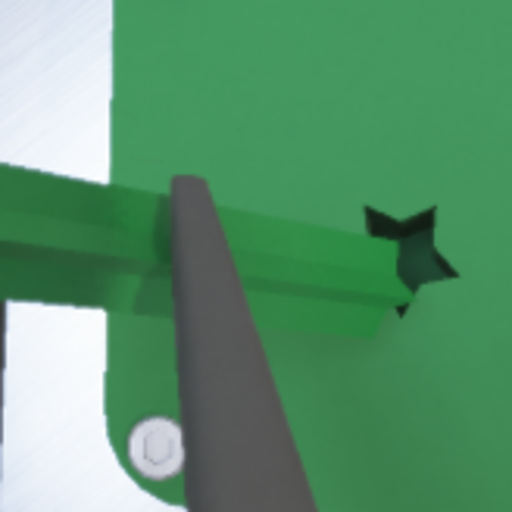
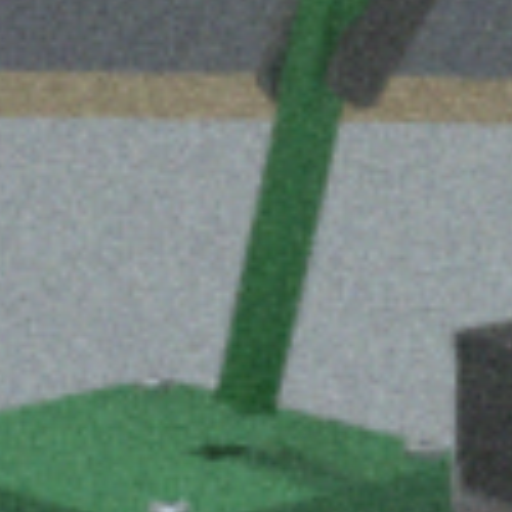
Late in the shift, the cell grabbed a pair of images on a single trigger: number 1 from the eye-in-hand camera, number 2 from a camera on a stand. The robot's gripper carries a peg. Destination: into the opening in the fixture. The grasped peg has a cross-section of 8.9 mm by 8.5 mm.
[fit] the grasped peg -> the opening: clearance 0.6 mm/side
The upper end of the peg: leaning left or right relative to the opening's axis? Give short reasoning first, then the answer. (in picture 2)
Lower end at x=246, y=404
50 mm back along its center line: x=316, y=86
If it were straight, that would be at x=233, y=46
The difference has a component of 80.1 px right
At about 7.44 px/mm, that's 80.1 / 7.44 = 10.8 mm
Its upper end leans asin(10.8 / 50) = 12° that way, so its lower end points left
Answer: Right

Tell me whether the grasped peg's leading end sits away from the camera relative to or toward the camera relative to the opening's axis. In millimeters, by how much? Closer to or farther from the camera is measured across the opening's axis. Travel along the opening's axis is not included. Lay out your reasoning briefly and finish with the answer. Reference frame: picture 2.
Lower end at x=246, y=404, opening at x=219, y=452
Gap along the axis ≈ 6.7 mm
Pushed straight in, it lands at x=248, y=451
Its miss has a component of 0.0 px away from the camera
Scale that way ≈ 1.76 px/mm
Offset = 0.0 / 1.76 = 0.0 mm
Answer: 0.0 mm

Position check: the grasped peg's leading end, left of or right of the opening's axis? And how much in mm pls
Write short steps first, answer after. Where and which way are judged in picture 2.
Lower end at x=246, y=404, opening at x=219, y=452
Gap along the axis ≈ 6.7 mm
Pushed straight in, it lands at x=248, y=451
Its miss has a component of 28.4 px right
Scale that way ≈ 7.19 px/mm
Offset = 28.4 / 7.19 = 3.9 mm
Answer: Right, 3.9 mm

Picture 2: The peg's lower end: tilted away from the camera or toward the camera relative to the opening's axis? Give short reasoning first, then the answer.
If it were straight, the peg would be seen about 76° from end-on
It's seen about 60° from end-on
Its upper end leans 76 - 60 = 16° toward the camera, so its lower end points away from the camera
Answer: Away

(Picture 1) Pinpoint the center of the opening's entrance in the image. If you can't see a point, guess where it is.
x=400, y=255

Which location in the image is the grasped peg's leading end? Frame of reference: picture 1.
x=372, y=285

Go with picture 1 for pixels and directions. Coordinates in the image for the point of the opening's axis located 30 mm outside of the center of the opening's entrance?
x=395, y=236

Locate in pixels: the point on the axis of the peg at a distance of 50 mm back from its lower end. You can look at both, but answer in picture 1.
x=106, y=244

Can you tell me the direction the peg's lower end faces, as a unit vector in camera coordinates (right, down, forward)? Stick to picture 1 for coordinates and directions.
[0.50, 0.26, 0.83]

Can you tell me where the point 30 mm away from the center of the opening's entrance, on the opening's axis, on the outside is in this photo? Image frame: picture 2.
x=211, y=240

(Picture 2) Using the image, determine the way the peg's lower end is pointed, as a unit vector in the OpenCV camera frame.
[-0.24, 0.81, 0.53]

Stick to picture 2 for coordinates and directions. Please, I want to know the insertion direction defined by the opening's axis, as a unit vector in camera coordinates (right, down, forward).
[0.01, 0.95, 0.30]

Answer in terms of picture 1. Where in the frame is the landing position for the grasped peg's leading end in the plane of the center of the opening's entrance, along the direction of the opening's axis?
x=374, y=288
